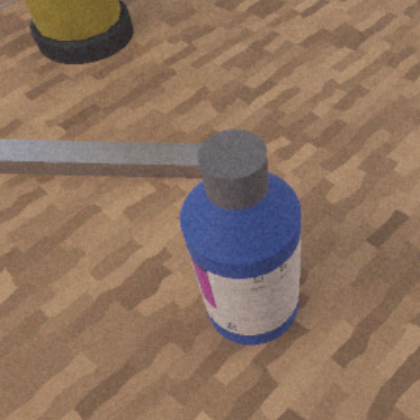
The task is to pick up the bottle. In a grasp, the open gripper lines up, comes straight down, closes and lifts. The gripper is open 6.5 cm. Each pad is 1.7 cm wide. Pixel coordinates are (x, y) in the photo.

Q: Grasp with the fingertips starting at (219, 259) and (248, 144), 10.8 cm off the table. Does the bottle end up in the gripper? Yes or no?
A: Yes
